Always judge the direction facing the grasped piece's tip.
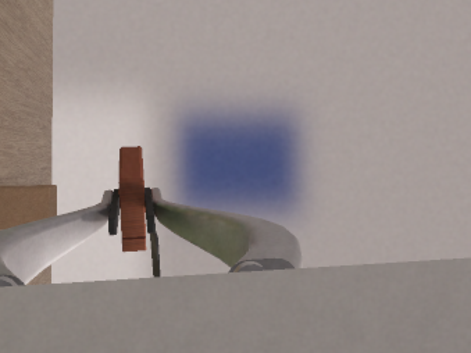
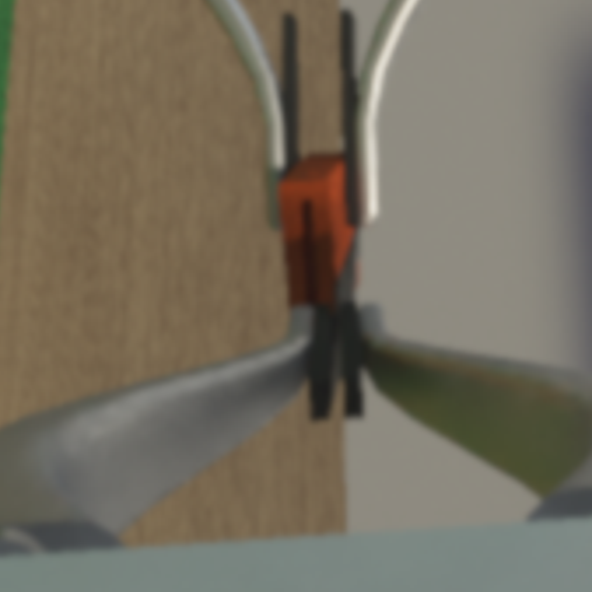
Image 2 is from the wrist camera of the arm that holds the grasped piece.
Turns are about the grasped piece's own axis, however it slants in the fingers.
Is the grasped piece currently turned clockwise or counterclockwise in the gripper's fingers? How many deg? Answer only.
Counterclockwise, 6 degrees

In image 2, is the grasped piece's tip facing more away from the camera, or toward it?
Away

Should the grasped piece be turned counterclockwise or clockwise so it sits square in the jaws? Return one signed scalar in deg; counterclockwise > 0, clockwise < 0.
-6
